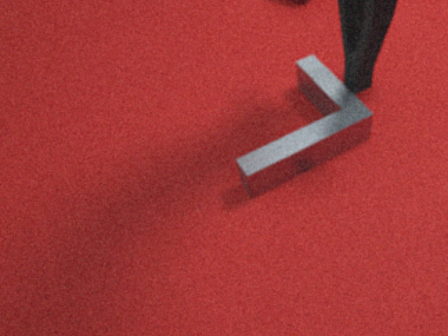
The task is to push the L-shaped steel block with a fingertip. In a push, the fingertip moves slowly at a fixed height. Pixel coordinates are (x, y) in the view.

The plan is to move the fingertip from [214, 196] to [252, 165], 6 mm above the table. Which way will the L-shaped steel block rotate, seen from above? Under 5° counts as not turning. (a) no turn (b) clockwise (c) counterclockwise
a
